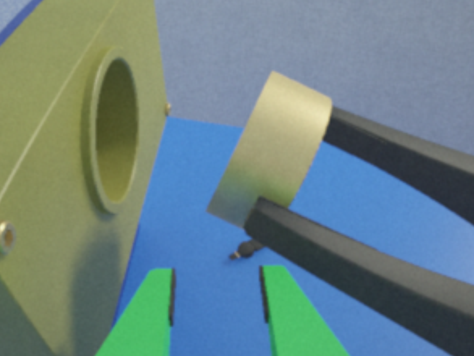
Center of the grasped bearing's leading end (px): (238, 141)
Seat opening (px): (120, 130)
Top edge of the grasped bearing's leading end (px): (271, 71)
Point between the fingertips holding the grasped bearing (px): (273, 153)
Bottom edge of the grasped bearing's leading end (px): (205, 210)
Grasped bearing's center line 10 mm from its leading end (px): (269, 156)
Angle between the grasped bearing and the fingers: 0°
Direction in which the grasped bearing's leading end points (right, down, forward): [-0.90, -0.43, 0.10]
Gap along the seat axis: 38.1 mm
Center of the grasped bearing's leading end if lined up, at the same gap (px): (240, 132)
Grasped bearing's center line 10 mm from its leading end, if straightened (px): (273, 141)
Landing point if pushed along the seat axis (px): (112, 138)

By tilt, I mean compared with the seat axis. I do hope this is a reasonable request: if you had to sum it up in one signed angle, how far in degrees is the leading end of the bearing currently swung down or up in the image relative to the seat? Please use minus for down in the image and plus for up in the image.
+25°

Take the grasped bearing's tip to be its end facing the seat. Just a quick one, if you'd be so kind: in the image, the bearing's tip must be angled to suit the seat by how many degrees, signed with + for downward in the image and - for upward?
+25°

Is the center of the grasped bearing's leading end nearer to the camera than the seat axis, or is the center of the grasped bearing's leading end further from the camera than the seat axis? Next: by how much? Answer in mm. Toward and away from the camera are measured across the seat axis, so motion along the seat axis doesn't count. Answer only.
Nearer, 7.8 mm

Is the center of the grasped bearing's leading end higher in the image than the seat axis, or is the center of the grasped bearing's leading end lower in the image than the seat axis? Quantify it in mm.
Lower, 2.5 mm

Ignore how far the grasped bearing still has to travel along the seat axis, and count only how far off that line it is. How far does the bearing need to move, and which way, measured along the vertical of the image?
2.5 mm toward the top

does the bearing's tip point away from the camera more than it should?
no

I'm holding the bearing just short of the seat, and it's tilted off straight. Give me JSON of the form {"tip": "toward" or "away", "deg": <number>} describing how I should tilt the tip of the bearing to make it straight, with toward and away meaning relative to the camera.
{"tip": "away", "deg": 2}
